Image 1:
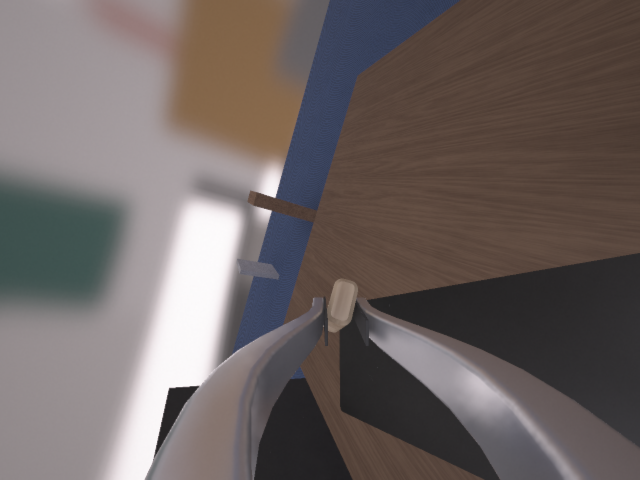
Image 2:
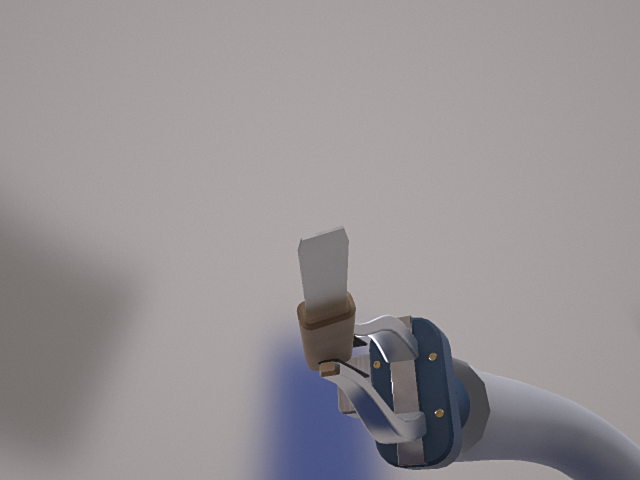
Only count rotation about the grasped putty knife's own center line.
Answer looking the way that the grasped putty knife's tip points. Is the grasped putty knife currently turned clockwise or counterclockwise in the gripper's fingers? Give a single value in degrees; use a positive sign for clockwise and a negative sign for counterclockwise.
16.6
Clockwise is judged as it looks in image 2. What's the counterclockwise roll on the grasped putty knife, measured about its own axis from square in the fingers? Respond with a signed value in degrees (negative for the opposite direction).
16.6
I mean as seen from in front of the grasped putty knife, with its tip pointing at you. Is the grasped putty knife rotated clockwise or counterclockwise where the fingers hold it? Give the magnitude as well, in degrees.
counterclockwise, 16.6 degrees
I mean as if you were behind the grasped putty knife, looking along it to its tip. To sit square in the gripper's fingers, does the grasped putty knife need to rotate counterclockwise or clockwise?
counterclockwise
